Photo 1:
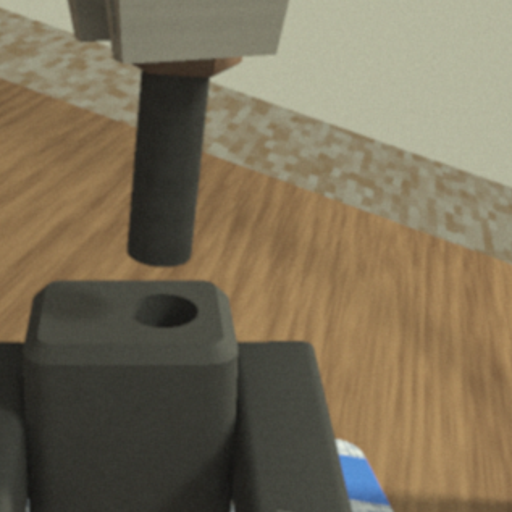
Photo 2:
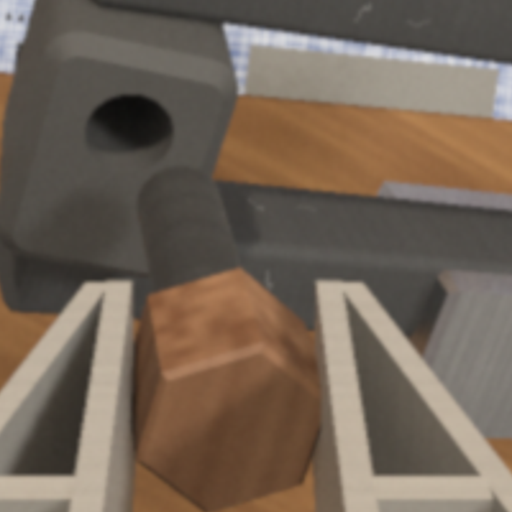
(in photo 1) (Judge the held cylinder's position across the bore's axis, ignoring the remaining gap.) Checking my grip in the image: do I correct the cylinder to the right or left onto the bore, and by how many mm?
Right, 0.7 mm
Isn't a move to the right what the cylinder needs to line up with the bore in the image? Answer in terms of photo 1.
Yes
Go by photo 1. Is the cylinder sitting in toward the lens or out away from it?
in
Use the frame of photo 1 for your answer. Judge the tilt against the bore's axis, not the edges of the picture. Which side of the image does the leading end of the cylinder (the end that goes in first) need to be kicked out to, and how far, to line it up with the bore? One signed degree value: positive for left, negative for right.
-4°
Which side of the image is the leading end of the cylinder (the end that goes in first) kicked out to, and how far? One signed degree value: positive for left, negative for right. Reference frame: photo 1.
4°
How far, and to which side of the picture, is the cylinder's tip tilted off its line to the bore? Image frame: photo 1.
4° to the left
